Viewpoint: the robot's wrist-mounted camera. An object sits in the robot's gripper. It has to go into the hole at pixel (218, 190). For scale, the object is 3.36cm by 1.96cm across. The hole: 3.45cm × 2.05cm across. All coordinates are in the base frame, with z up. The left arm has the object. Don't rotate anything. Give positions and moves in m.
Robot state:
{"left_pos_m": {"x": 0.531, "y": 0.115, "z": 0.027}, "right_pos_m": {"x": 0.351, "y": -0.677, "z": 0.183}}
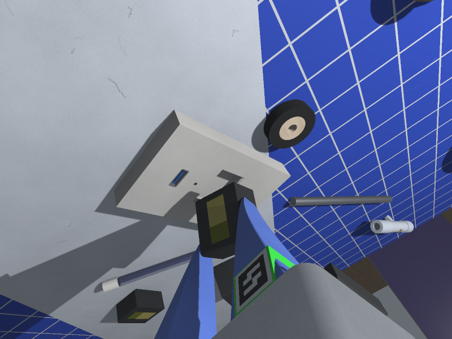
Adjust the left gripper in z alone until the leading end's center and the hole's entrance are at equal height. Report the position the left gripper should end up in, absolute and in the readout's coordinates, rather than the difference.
{"x": 0.531, "y": 0.115, "z": 0.010}
